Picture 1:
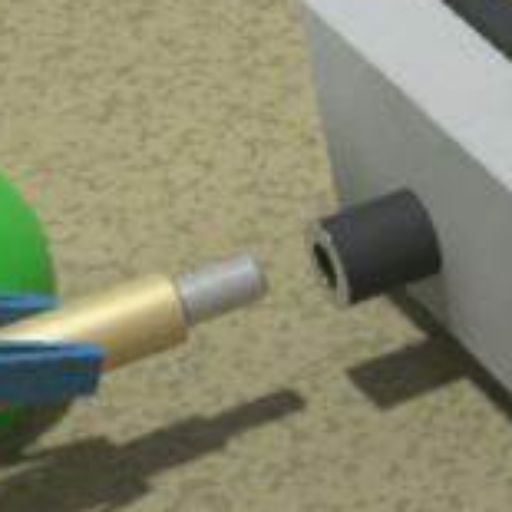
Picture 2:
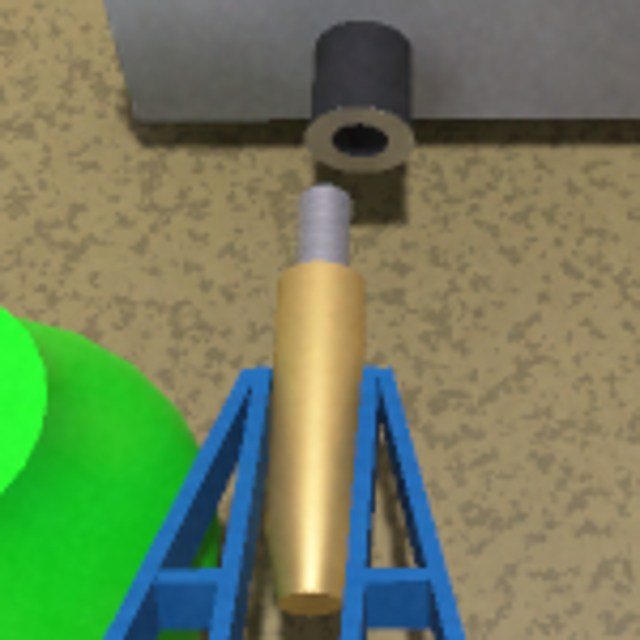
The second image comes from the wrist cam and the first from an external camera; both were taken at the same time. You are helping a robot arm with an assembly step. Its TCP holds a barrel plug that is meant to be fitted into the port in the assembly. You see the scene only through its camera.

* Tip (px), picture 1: (260, 275)
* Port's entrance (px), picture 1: (326, 266)
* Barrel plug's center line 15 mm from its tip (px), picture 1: (138, 319)
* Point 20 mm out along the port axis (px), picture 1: (163, 325)
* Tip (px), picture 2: (324, 194)
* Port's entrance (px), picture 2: (360, 140)
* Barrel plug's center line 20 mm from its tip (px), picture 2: (318, 363)
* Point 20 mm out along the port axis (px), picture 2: (353, 303)
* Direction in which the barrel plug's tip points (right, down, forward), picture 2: [-0.03, -0.83, 0.55]
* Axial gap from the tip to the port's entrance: 6.7 mm
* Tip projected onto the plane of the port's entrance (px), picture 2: (327, 142)
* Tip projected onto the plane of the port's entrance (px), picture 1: (314, 255)
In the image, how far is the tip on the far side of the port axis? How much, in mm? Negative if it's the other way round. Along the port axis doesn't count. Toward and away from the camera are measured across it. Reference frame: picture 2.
+0.6
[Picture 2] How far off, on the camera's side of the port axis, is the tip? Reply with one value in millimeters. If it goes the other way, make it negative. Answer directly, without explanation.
-0.6
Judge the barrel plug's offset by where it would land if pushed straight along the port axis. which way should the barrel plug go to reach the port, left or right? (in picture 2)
right
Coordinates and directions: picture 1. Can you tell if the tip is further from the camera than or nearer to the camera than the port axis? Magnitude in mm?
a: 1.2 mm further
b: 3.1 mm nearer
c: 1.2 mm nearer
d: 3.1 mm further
d
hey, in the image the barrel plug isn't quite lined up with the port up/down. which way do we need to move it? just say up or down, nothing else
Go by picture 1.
down
